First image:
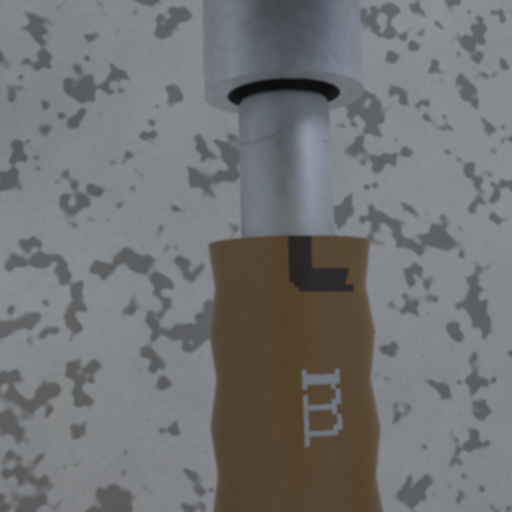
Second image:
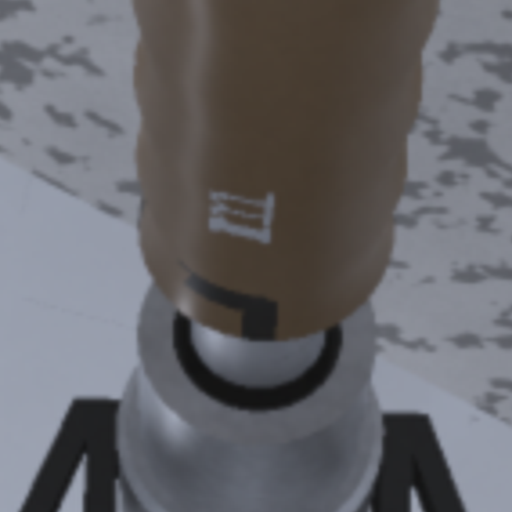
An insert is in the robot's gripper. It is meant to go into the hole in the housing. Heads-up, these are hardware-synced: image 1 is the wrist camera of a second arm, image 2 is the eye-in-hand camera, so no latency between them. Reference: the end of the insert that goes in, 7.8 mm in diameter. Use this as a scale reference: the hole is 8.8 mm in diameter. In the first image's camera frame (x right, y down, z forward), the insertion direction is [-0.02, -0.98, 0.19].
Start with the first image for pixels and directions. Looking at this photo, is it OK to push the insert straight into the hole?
Yes. It's lined up and straight, so push it straight in.
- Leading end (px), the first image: [283, 102]
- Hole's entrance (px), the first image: [283, 95]
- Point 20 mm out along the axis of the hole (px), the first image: [291, 334]
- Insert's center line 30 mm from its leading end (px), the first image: [296, 473]
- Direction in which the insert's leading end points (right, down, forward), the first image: [-0.02, -0.98, 0.19]
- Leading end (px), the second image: [258, 327]
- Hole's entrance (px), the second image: [257, 333]
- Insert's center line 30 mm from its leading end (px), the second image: [281, 30]
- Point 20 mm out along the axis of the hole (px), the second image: [271, 153]
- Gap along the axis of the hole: 0.6 mm
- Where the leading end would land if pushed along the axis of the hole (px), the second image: [257, 332]
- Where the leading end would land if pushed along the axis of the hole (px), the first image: [283, 95]
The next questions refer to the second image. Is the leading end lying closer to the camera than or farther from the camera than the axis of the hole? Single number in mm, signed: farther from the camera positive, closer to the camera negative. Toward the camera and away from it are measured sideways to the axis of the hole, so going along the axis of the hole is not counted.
+0.1
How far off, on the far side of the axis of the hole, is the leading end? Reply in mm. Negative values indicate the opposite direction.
+0.1
